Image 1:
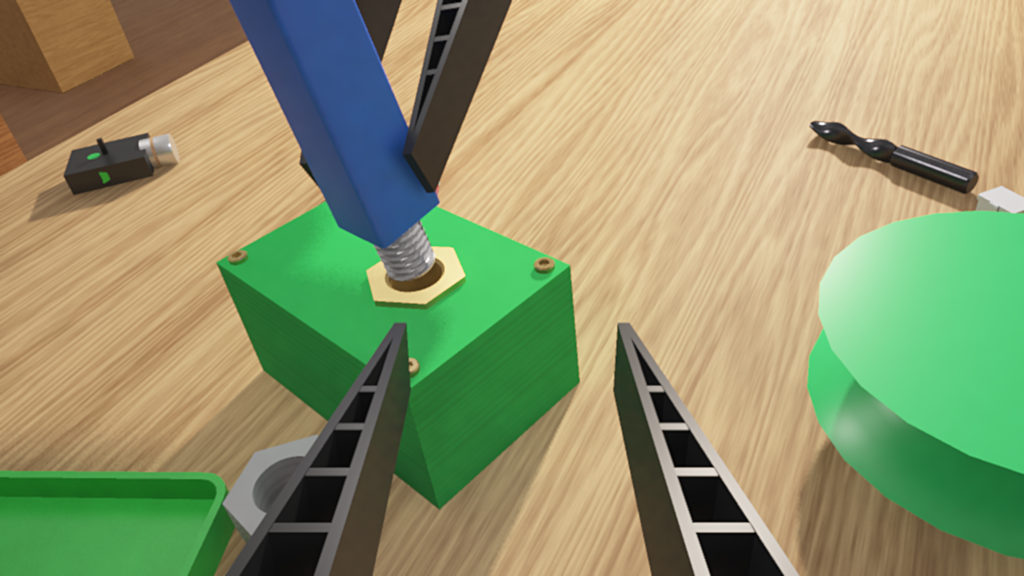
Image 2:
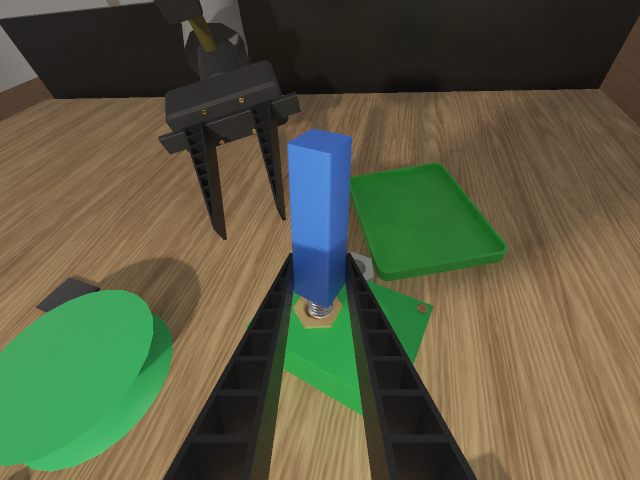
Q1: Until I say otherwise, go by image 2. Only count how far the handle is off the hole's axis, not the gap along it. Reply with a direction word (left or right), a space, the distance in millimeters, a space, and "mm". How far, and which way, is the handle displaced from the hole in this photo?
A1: right 1.3 mm
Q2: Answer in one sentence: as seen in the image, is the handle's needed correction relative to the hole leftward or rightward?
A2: Its needed correction is leftward.
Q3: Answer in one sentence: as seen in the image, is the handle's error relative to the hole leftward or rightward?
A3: Its error is rightward.
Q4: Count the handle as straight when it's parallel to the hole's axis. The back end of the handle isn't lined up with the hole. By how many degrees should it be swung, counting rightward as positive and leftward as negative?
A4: -7°
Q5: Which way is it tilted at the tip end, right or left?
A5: left
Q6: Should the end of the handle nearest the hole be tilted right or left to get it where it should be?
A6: right
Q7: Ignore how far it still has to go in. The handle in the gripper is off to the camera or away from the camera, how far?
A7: To the camera, 2.8 mm.
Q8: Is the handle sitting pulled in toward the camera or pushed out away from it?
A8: Pulled in toward the camera, 2.8 mm.
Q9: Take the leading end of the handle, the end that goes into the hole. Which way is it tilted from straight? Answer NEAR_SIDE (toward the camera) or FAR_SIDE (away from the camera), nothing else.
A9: NEAR_SIDE
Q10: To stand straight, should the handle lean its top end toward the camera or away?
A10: toward
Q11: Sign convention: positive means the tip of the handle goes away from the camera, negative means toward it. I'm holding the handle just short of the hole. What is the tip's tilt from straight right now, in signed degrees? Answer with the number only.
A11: -6
